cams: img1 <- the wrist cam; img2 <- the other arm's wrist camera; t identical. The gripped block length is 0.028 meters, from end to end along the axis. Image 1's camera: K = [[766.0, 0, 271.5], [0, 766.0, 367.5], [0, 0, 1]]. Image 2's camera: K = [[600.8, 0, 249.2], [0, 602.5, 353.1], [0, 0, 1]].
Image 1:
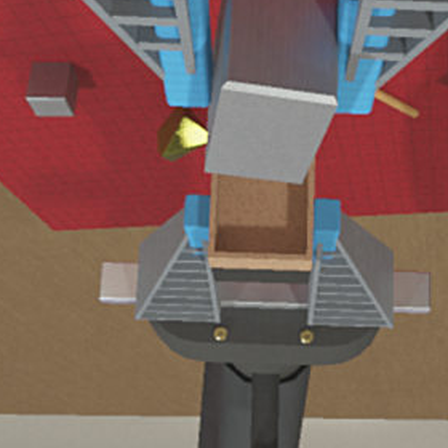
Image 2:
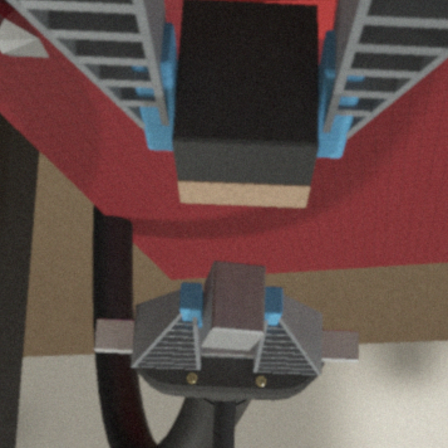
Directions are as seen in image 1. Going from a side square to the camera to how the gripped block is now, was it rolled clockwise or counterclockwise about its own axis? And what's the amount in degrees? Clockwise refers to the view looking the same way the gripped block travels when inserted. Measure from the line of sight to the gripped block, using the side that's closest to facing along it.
12 degrees counterclockwise
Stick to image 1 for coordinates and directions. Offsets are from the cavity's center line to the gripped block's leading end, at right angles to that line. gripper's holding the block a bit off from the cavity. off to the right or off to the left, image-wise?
to the left
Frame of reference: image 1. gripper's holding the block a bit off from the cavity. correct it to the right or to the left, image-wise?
to the right
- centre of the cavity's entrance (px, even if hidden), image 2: (245, 139)
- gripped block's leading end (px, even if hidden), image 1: (255, 121)
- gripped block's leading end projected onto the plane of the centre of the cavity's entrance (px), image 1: (261, 242)
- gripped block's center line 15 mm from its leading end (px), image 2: (231, 308)
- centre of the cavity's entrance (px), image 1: (262, 198)
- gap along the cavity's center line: 70 mm
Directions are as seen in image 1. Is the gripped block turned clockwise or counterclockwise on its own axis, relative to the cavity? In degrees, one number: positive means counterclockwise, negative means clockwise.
0
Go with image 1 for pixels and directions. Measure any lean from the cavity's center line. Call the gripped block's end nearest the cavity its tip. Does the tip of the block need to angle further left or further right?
Further right
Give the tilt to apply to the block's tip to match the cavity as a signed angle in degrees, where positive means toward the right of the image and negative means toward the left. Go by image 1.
+11°
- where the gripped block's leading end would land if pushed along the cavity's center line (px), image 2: (243, 186)
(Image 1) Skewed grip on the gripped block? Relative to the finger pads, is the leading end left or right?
left
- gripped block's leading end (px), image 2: (239, 296)
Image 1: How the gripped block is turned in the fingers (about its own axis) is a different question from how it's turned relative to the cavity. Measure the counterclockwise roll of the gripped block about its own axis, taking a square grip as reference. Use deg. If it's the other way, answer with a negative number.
0
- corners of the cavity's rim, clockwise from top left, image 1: (219, 143), (309, 146), (306, 254), (213, 251)
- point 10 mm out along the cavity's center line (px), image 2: (244, 163)
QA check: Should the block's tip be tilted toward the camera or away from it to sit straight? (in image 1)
The tip should be tilted 4° away from the camera.
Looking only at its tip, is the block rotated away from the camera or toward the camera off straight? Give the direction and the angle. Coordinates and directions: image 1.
Toward the camera, 4°
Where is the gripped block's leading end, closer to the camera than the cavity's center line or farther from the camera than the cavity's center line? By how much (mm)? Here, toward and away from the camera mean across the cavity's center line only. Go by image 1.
13 mm closer
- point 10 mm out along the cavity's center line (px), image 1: (261, 183)
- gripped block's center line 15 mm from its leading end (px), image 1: (269, 74)
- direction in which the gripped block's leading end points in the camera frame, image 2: [0.21, -0.20, -0.96]
